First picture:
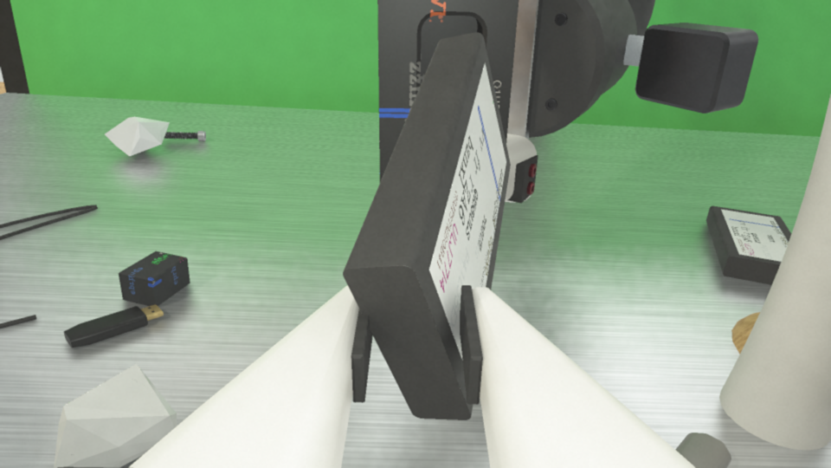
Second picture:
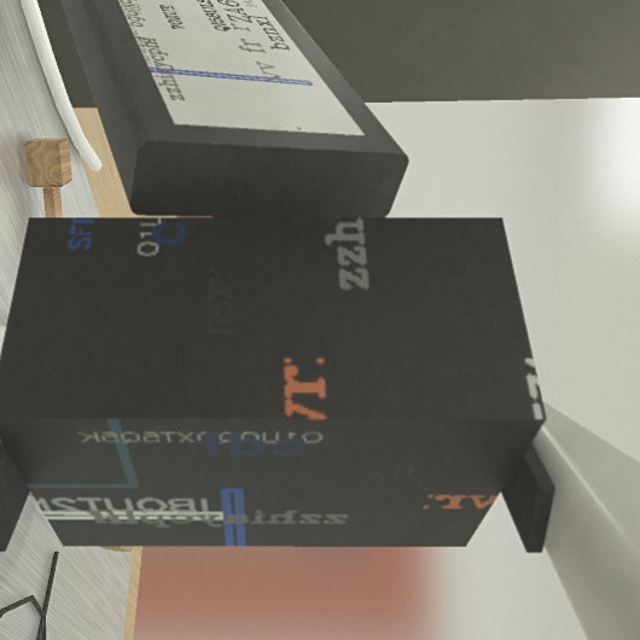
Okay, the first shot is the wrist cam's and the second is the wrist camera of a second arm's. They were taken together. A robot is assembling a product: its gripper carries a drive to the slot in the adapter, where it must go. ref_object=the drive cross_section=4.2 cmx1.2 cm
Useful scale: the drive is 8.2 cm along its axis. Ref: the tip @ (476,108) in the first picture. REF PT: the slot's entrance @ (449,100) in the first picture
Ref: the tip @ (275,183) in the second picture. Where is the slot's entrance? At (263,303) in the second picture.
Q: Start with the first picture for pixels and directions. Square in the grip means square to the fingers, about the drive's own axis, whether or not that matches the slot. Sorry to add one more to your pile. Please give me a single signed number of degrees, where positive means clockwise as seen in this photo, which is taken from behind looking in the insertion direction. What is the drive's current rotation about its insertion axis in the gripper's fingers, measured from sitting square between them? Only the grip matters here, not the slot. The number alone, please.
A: -17.0
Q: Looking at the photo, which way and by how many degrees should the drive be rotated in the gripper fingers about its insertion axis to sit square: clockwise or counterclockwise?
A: clockwise, 17.0°
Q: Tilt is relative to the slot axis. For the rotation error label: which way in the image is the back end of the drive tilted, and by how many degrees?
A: Left, 11.7°
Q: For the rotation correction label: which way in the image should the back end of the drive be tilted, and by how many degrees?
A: Right, 11.7°
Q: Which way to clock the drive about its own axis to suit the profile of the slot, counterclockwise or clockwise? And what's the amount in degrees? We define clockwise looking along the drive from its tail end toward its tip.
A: Clockwise, 15.3°
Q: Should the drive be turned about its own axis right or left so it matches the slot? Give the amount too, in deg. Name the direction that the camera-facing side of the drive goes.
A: Right, 15.3°
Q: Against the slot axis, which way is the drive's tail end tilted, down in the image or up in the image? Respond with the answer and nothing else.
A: Down
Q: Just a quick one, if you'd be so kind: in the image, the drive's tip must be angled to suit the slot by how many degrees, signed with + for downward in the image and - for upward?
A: +17.1°
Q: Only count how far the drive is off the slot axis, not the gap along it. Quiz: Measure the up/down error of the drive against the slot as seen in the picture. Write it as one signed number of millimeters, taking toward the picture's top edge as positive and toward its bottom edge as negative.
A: +1.6 mm
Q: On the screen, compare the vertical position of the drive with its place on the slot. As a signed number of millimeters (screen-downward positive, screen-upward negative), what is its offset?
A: -1.6 mm
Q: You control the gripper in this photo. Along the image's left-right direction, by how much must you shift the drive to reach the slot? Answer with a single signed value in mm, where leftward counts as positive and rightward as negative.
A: +6.6 mm
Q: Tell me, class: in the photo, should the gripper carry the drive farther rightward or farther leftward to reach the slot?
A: It should carry it farther leftward.
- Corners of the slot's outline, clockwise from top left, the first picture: (421,15), (484,16), (474,176), (418,175)
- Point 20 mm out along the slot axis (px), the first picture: (452,117)
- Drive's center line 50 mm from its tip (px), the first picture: (445,229)
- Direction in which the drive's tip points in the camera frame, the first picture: [0.21, -0.67, 0.71]
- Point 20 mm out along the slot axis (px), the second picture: (263,199)
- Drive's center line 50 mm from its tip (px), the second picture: (192,40)
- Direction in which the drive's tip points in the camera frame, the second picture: [0.29, 0.67, -0.68]
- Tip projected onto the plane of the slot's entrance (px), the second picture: (276,275)
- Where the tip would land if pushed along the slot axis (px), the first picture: (471,95)
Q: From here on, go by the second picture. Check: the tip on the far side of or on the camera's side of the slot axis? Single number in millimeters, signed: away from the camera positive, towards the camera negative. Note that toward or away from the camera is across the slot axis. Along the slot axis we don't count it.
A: -6.5
